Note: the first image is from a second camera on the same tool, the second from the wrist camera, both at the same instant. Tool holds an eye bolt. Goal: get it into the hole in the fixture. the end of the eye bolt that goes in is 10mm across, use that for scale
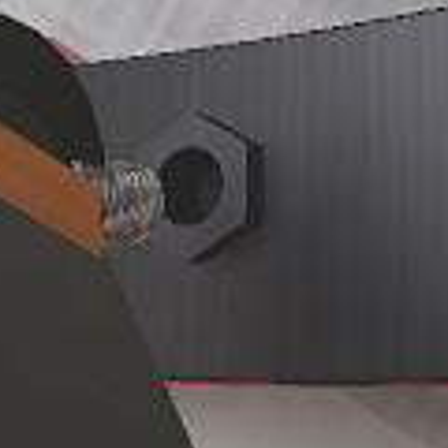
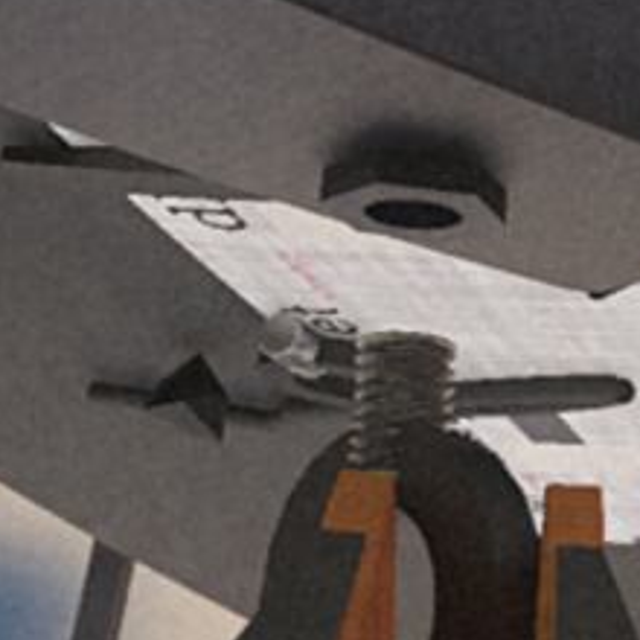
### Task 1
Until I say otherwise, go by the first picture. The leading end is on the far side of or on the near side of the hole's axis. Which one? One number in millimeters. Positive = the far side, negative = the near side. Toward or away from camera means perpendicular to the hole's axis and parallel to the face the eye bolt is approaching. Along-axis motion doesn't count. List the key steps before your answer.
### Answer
The first picture: leading end at (131, 204), hole at (188, 186)
The second picture: leading end at (407, 342), hole at (413, 215)
Let g be the gap along the axis, d the offset away from the first picture's camera, and s the offset downward in the first picture
s ≈ 3.2 mm
In the first picture it looks 6.1 mm out along the axis: 0.57 g + 0.82 d - 0.01 s = 6.1
In the second picture it looks 12.5 mm out along the axis: 0.95 g + 0.22 d - 0.21 s = 12.5
Solving: g = 14.5 mm, d = -2.6 mm
So: -2.6
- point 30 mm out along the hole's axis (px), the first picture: (30, 159)
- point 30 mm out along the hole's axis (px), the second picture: (389, 502)
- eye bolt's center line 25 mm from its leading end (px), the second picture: (392, 595)
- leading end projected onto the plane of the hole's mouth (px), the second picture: (418, 202)
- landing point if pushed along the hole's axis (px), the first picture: (201, 213)

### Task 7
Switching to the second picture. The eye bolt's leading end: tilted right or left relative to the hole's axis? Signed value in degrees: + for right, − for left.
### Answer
-1

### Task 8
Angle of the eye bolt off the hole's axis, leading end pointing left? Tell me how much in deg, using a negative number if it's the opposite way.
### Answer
1
